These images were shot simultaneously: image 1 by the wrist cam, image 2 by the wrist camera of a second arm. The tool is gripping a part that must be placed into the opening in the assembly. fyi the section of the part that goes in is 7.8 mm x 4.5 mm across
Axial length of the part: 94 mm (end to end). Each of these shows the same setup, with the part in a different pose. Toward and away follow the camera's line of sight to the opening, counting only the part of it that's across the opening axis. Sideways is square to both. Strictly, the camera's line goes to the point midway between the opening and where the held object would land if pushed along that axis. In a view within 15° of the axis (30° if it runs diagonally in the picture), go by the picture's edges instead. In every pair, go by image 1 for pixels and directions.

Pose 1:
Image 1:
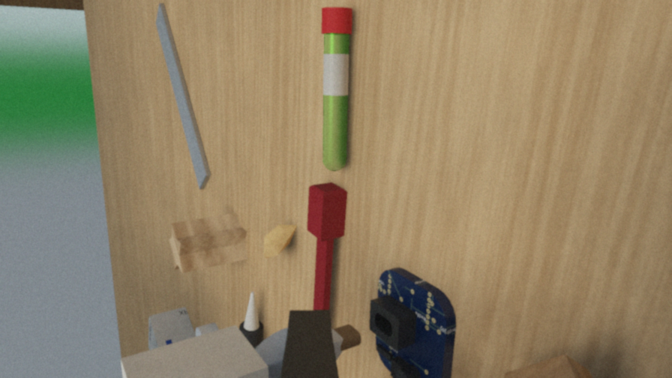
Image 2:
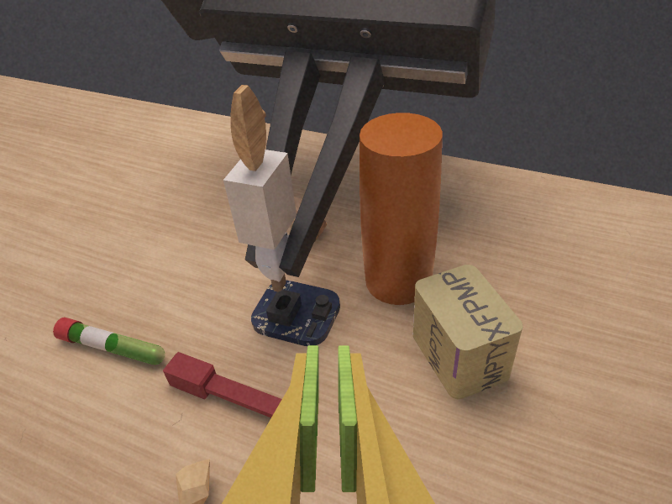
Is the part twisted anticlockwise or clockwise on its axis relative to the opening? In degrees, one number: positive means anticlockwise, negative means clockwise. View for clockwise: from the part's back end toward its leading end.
0
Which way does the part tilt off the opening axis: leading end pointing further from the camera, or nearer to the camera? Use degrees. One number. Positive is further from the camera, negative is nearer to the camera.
0
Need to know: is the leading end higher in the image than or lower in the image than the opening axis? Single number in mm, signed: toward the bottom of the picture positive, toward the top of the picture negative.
-0.2
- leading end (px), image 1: [354, 334]

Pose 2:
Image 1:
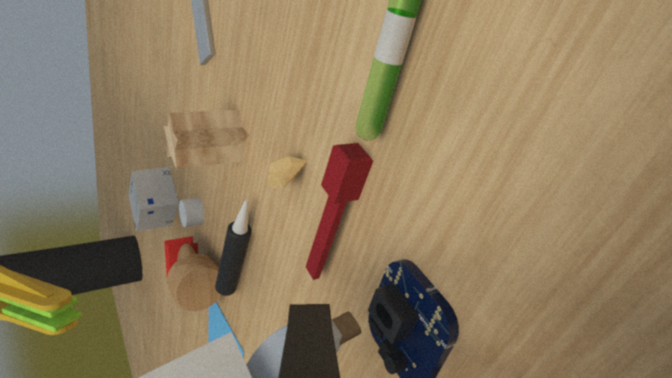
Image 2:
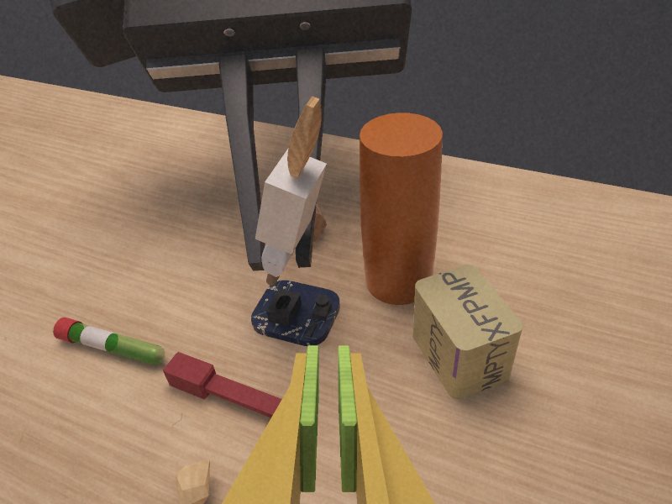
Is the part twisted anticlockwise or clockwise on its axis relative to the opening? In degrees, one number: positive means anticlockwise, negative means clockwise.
2
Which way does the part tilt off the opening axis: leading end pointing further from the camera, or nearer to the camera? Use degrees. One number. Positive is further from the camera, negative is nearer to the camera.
-15
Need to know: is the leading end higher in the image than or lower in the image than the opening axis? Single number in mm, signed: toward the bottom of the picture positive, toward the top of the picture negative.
-1.0
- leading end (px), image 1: [354, 322]
